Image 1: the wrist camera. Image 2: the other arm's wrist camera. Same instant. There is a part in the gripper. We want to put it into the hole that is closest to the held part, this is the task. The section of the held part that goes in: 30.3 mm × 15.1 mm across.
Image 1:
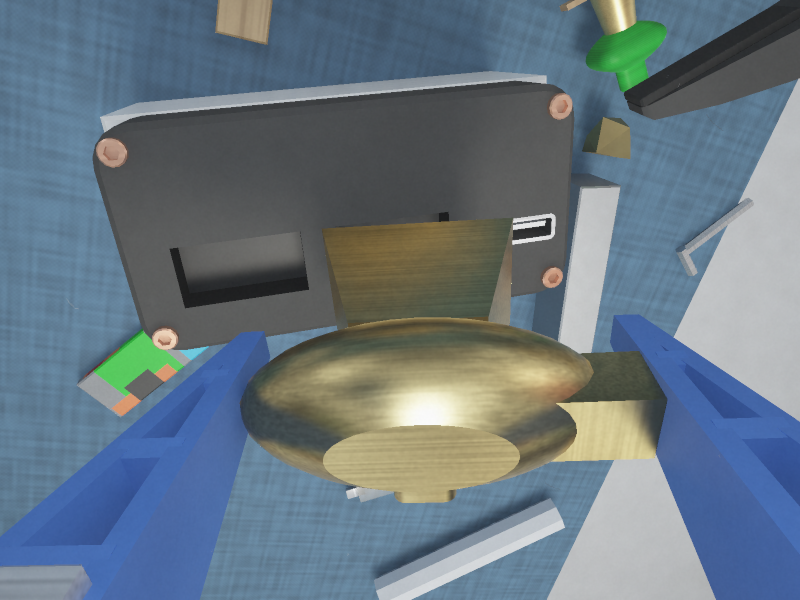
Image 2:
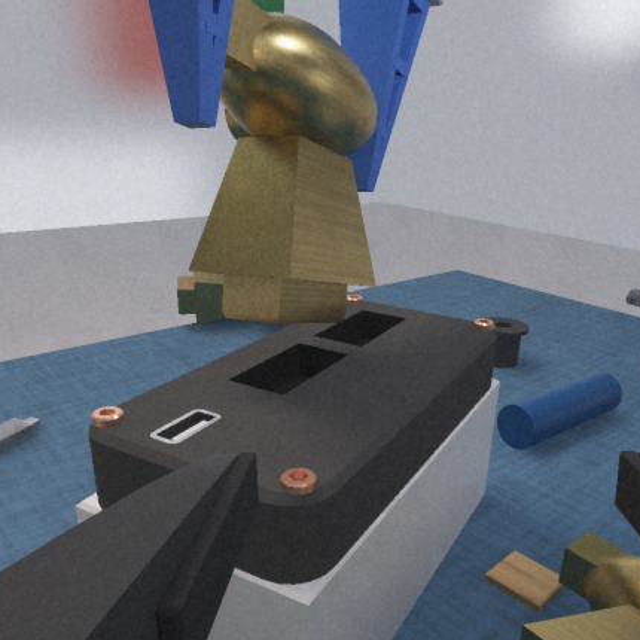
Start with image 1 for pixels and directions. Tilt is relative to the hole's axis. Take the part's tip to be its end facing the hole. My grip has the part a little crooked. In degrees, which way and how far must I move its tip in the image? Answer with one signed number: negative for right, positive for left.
14°
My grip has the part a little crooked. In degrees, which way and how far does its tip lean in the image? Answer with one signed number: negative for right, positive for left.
-14°
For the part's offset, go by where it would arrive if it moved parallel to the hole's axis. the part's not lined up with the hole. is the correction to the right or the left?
to the left
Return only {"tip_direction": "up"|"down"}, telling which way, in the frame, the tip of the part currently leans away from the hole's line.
{"tip_direction": "up"}
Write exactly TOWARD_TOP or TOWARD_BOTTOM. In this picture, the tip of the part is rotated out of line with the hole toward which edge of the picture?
TOWARD_TOP
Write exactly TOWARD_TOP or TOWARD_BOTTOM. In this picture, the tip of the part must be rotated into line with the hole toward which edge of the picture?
TOWARD_BOTTOM
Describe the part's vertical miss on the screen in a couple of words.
Too far up
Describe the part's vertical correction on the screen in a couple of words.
Move it down
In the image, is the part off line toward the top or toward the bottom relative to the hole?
Toward the top
